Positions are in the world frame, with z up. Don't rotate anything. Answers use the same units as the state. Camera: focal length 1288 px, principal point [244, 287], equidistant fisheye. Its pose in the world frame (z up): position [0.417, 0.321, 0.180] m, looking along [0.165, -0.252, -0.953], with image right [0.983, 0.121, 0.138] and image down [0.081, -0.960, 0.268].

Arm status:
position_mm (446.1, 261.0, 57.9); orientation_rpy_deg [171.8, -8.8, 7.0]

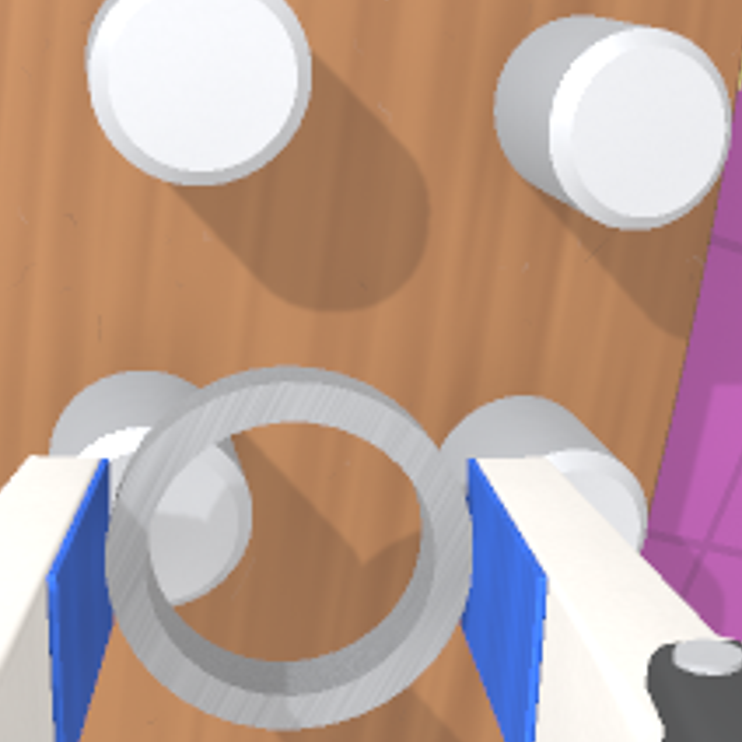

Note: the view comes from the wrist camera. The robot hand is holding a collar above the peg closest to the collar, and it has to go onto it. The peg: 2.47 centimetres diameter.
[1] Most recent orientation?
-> [171.8, -8.8, 7.0]
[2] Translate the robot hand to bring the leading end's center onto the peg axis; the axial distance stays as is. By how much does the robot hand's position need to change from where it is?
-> (-13.0, -6.5, 0.0)
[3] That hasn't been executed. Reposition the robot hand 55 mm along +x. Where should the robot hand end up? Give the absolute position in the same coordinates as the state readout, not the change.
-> (501.1, 261.0, 57.9)
